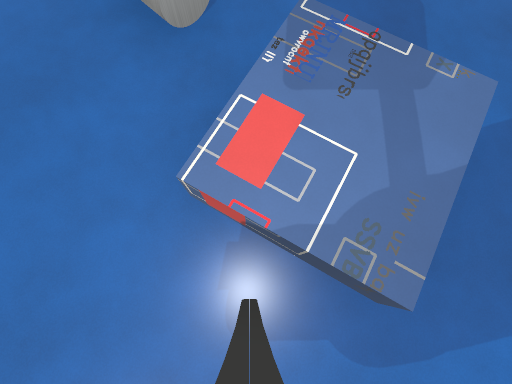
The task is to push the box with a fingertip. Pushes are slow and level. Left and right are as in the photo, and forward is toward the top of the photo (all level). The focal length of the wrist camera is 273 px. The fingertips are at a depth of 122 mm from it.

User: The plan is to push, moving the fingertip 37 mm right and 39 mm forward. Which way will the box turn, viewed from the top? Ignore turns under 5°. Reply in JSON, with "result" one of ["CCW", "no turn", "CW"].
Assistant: {"result": "CCW"}

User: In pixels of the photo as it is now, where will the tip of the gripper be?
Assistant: (324, 222)

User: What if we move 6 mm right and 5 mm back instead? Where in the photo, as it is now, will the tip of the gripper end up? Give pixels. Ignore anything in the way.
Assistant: (263, 321)
